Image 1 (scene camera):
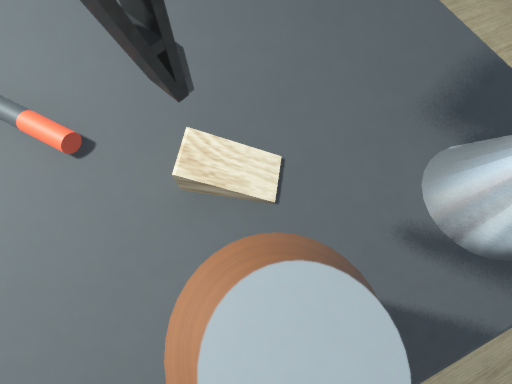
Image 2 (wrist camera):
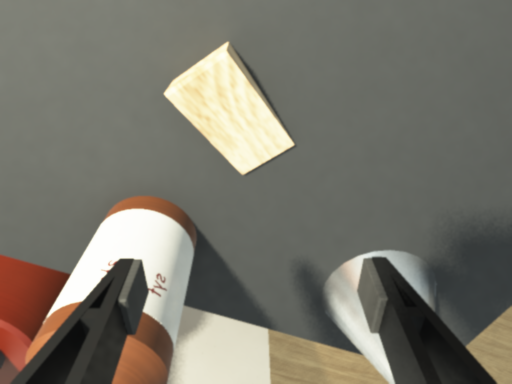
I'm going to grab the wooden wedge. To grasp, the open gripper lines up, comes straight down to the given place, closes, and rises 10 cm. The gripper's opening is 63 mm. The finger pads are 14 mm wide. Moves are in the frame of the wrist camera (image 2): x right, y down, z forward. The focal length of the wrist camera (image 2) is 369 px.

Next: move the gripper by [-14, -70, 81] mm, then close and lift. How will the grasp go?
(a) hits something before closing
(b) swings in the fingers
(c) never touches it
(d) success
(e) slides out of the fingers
d
